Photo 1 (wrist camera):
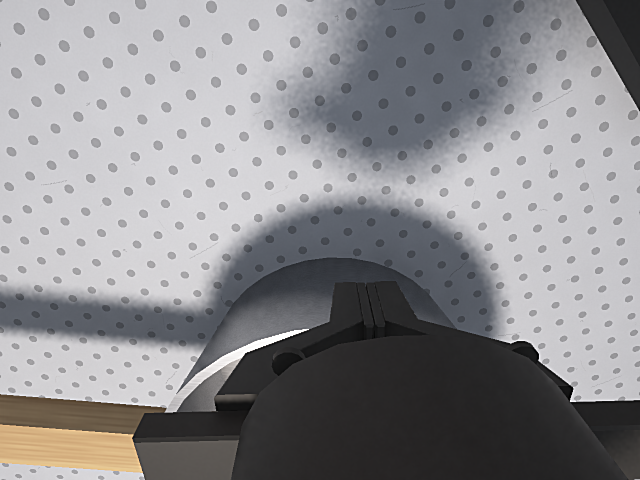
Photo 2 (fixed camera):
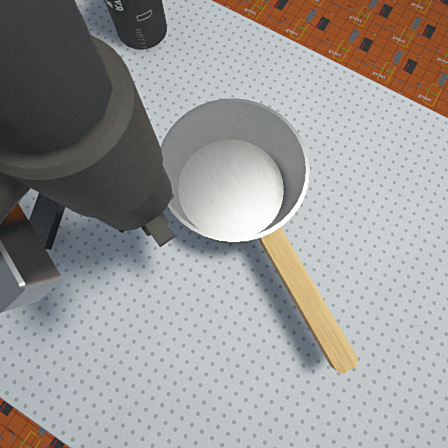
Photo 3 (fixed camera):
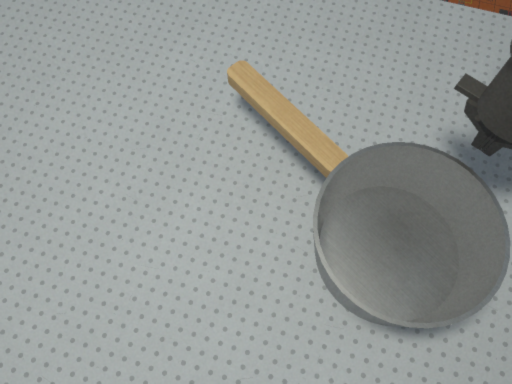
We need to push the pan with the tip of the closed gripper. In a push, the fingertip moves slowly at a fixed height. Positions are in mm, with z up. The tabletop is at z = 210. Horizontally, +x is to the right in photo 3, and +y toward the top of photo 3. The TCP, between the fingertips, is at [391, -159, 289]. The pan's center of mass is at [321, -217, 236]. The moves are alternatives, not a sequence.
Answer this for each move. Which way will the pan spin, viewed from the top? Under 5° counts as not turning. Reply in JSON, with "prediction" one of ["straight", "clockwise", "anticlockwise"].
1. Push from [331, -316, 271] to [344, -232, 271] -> {"prediction": "anticlockwise"}
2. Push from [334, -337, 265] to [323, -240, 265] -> {"prediction": "straight"}
